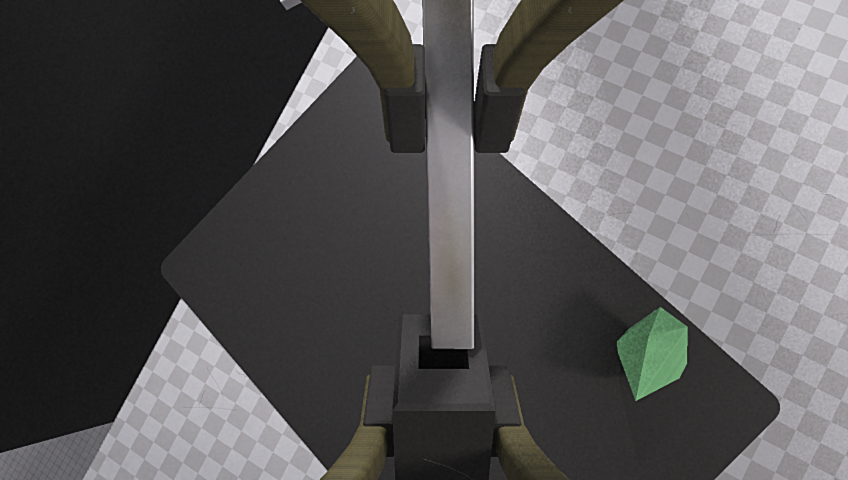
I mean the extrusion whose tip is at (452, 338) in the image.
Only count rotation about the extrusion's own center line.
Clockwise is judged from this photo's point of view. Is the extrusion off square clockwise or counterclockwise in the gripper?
clockwise
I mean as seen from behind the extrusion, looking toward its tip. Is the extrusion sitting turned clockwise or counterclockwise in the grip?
clockwise
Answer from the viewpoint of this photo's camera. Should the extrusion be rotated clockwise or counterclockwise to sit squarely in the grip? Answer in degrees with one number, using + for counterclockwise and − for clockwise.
4
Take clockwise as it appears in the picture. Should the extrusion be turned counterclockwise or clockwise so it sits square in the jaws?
counterclockwise
